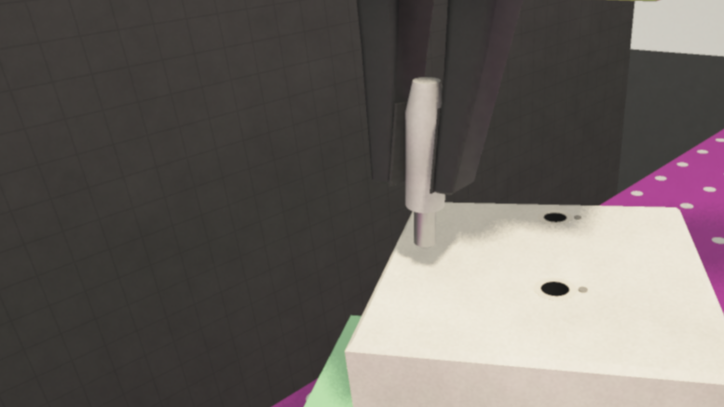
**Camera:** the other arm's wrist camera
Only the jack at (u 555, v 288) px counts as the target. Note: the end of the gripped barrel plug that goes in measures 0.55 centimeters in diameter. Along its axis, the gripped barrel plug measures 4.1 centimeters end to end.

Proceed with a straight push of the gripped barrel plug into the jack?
No. Swing the gripped barrel plug's upper end 4 degrees left, pivoting on its leading end. Shift the gripped barrel plug 30.1 mm right and 13.4 mm closer to the camera. Then guide it straight in.
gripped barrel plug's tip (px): (424, 244)
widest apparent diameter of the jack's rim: 29 px
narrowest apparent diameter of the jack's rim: 15 px
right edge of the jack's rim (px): (569, 288)
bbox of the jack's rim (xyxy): [540, 281, 569, 296]
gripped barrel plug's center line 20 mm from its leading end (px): (425, 169)
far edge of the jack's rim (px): (553, 281)
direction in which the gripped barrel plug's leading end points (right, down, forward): [0.01, 0.88, 0.47]
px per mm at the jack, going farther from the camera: 2.5
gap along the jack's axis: 4.4 mm
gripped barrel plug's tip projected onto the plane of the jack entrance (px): (425, 260)
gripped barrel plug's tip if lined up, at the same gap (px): (555, 272)
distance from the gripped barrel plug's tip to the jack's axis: 32.9 mm
